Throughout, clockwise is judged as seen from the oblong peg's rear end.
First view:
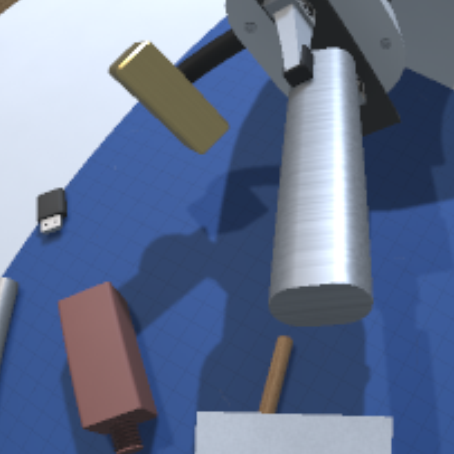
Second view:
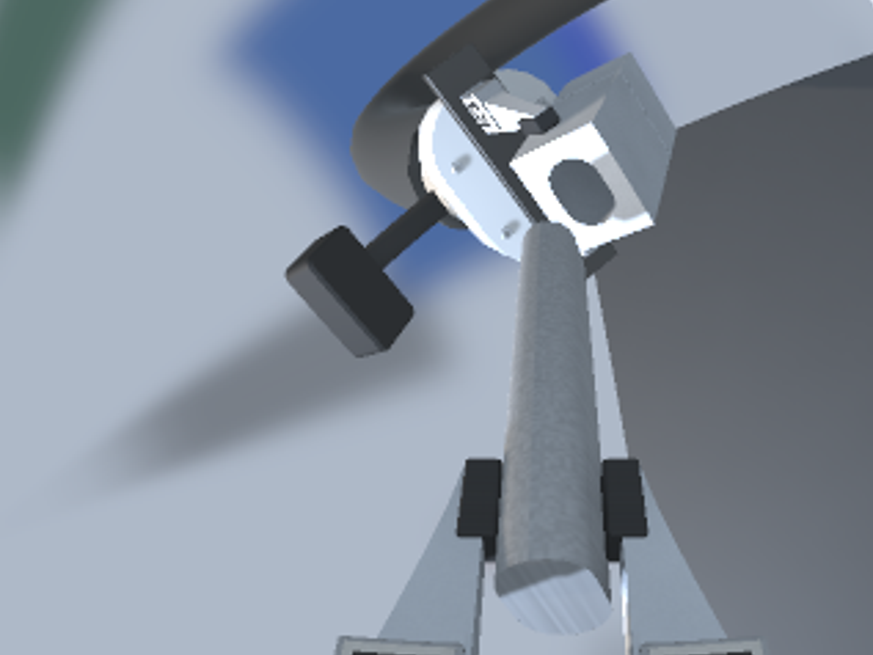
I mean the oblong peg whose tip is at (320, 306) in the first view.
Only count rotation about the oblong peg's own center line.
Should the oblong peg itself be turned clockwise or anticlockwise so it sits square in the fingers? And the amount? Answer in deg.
19.1° clockwise

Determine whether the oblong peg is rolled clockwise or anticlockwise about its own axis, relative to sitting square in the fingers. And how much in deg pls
19.1° anticlockwise
